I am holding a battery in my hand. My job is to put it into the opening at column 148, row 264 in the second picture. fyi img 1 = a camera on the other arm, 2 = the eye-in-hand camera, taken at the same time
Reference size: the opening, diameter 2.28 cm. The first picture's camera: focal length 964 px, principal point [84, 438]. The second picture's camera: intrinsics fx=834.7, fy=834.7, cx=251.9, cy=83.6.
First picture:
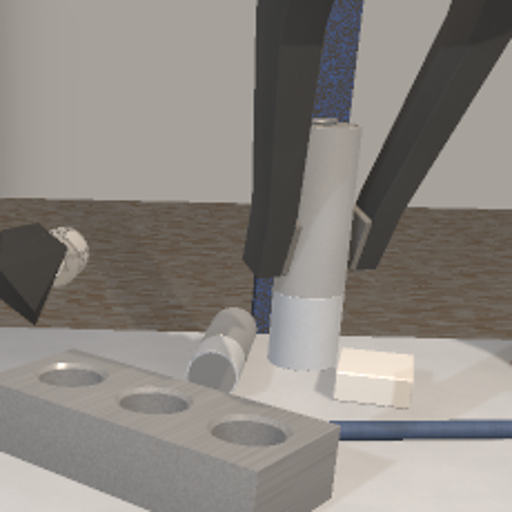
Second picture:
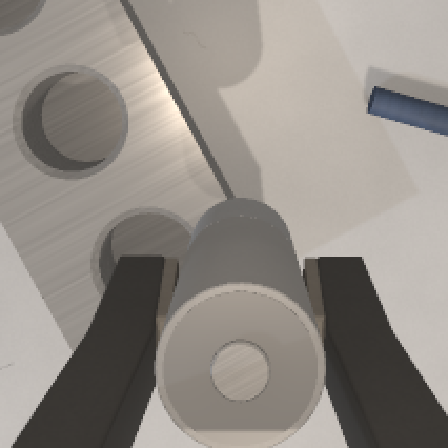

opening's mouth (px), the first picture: [249, 429]
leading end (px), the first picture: [301, 361]
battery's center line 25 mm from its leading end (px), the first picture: [309, 281]
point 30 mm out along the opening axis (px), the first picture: [257, 334]
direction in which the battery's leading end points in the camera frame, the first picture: [0.00, 0.92, 0.38]
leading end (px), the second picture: [241, 248]
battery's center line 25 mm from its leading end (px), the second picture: [240, 278]
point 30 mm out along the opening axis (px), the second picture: [132, 301]
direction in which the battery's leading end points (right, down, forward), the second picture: [-0.01, -0.01, 1.00]
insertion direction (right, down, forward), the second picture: [-0.02, -0.02, 1.00]
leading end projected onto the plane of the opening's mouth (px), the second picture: [240, 231]
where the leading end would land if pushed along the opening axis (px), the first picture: [295, 413]

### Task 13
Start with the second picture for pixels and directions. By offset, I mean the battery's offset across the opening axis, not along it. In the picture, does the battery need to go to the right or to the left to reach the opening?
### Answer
It needs to go to the left.

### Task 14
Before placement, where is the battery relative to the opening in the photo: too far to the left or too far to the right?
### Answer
It's too far to the right.

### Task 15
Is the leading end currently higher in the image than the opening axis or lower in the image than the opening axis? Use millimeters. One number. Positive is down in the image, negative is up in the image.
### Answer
-7.3

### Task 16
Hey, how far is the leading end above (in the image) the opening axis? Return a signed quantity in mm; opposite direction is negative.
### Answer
+7.3

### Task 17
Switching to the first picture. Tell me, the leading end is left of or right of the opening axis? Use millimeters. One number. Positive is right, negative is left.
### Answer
+13.7

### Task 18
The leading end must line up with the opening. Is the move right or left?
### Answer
left
